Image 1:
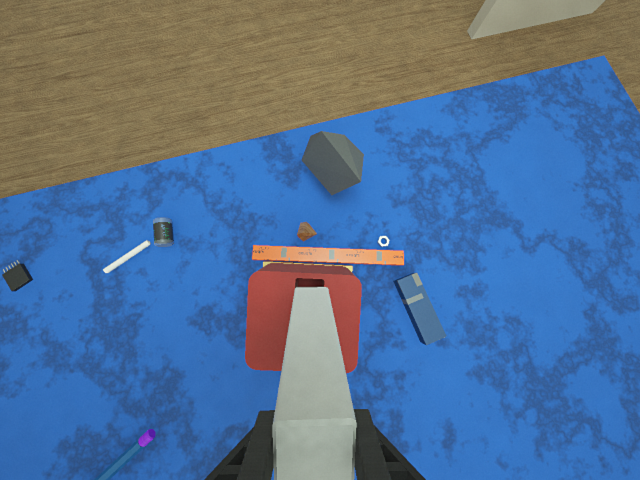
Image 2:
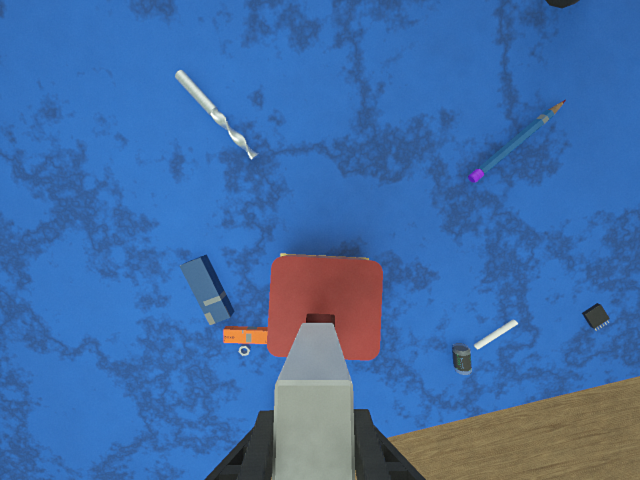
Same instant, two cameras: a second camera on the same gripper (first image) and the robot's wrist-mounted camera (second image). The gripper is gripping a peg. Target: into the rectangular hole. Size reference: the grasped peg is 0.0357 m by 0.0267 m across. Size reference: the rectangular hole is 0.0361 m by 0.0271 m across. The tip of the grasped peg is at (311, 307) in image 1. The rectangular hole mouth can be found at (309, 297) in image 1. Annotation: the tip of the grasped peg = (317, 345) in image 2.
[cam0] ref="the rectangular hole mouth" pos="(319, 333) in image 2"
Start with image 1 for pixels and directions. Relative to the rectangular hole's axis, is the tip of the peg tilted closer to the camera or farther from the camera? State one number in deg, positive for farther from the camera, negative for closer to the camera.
-8
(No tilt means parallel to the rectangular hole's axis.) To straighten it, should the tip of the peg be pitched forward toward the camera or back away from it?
The tip should be pitched back away from the camera.
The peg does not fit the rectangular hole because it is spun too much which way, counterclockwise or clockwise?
counterclockwise
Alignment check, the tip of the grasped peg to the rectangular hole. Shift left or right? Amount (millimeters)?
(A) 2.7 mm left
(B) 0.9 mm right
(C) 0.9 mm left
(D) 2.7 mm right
A
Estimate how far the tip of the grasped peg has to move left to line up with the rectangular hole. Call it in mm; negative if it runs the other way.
+2.7
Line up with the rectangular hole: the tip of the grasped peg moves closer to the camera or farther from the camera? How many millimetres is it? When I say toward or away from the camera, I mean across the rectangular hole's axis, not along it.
closer, 0.1 mm
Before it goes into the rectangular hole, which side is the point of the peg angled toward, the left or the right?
It's angled toward the left.
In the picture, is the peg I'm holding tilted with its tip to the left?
Yes
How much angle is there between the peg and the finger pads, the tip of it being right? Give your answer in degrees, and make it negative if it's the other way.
-1
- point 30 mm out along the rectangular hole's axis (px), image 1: (308, 307)
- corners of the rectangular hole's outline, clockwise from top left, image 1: (295, 277), (324, 279), (322, 317), (293, 316)
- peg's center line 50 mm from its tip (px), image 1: (312, 345)
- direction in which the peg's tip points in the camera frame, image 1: [-0.04, -0.17, 0.98]
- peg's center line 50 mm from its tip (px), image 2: (316, 367)
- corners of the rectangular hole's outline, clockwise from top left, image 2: (306, 313), (335, 314), (333, 353), (304, 352)
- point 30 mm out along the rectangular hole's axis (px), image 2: (320, 346)
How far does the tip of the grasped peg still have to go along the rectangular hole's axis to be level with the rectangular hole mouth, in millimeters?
Hard to tell from this far: probably 12 to 36 mm. A closer look would help.
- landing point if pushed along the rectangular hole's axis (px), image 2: (317, 333)
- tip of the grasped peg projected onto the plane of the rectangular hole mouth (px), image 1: (311, 298)
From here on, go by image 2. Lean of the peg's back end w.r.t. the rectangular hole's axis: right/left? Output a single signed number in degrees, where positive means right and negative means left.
-1
